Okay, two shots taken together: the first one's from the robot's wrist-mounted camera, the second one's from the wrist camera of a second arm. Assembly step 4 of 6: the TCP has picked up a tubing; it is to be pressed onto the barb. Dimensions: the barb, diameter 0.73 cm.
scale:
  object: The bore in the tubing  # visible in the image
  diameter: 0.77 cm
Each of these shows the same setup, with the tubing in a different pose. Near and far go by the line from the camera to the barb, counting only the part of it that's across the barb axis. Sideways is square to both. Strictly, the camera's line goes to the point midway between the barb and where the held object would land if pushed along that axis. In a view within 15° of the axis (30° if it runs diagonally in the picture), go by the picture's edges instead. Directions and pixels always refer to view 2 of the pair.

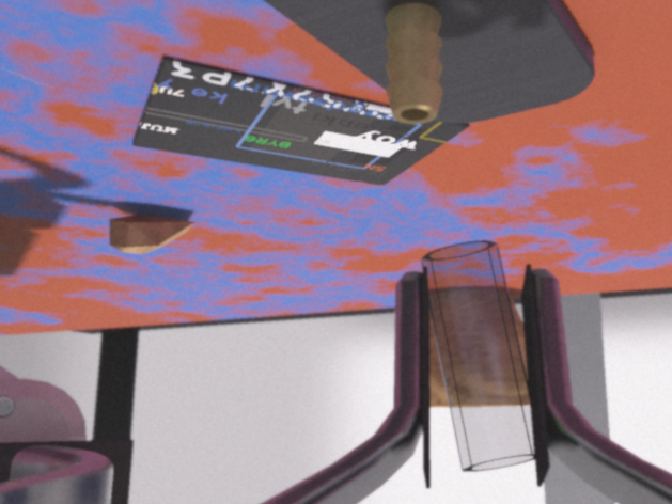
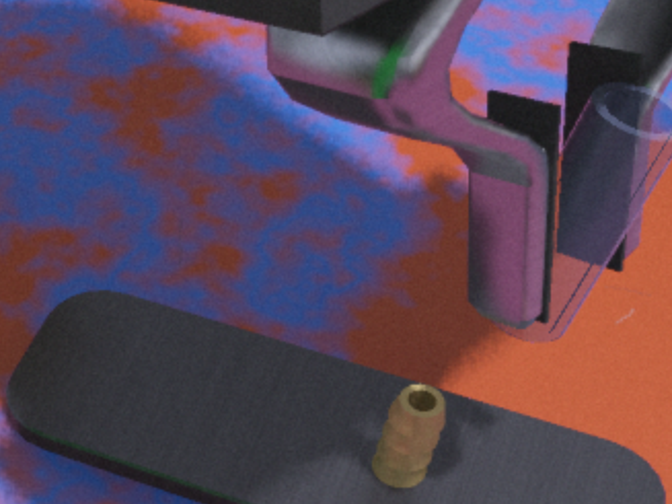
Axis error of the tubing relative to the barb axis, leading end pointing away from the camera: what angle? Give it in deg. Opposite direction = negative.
-8
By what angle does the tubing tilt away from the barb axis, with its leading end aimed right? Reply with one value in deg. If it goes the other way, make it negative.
-7
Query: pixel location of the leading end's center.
(523,314)
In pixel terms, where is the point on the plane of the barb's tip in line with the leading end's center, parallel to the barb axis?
(485,408)
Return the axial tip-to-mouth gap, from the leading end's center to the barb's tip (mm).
17

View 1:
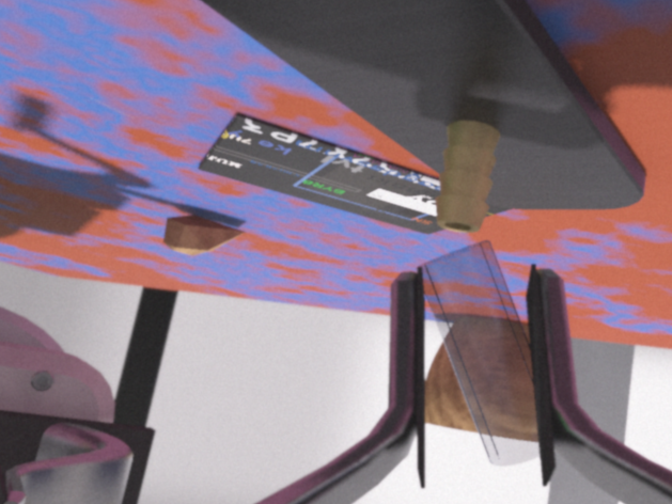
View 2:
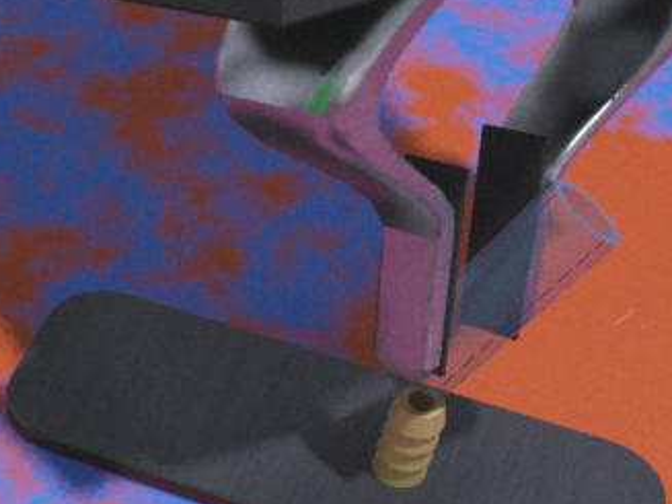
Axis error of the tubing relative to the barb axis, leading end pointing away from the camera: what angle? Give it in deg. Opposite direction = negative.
-20
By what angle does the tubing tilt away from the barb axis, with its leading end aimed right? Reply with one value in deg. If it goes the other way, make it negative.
-27
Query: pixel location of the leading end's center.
(416,368)
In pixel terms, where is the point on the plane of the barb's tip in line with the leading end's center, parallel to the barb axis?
(408,391)
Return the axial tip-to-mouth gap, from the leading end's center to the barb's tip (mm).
4

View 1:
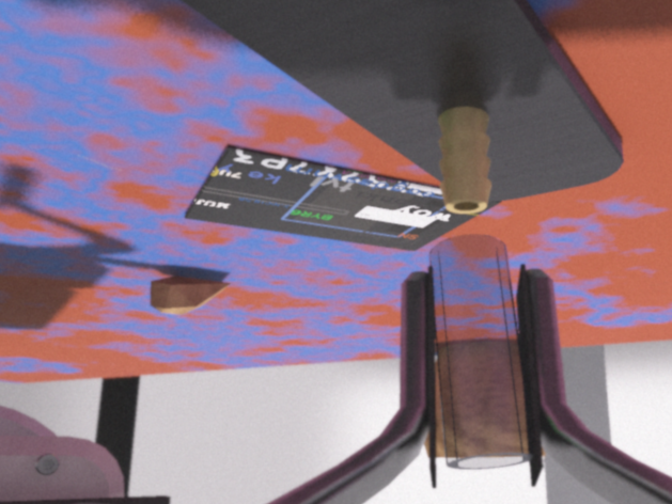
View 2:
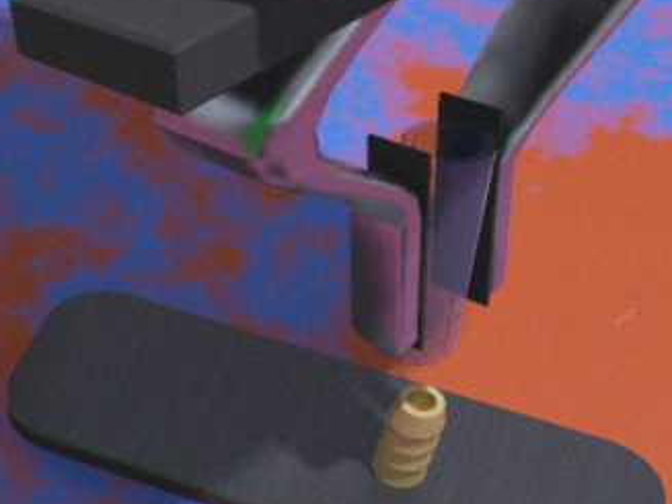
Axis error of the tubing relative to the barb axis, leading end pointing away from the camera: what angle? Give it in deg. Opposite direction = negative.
-8
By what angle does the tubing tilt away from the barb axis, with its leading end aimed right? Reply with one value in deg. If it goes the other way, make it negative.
6
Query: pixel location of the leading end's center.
(413,342)
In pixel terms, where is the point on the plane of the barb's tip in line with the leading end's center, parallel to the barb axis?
(399,384)
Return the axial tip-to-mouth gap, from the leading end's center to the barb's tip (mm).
8

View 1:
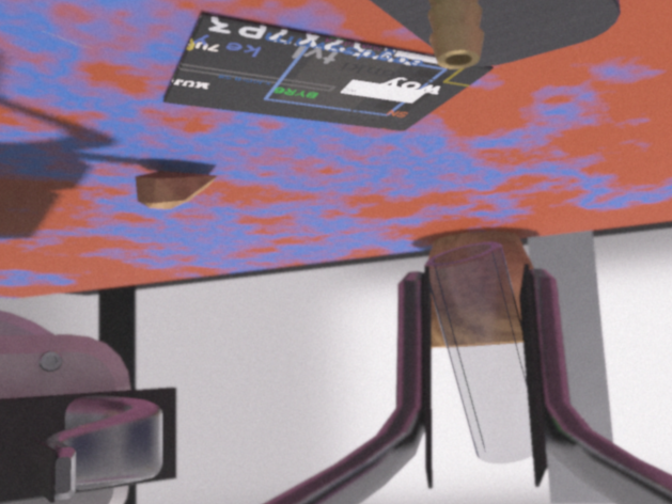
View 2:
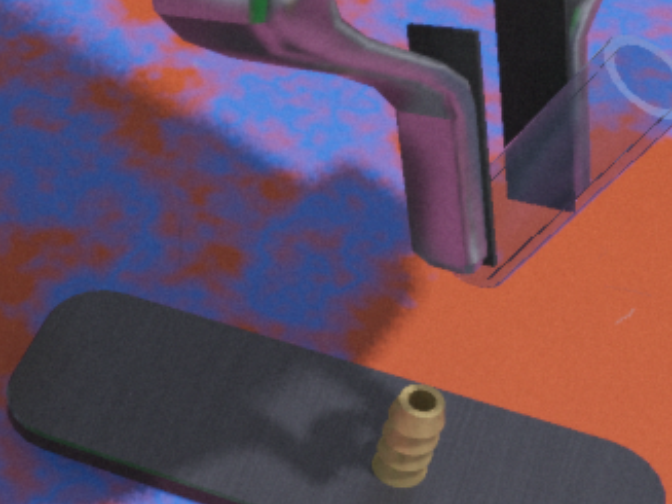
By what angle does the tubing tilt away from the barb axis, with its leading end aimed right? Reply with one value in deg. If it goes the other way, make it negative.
-22
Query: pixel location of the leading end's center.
(469,251)
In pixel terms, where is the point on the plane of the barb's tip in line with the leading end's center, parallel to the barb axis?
(416,406)
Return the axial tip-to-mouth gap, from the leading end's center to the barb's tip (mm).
26
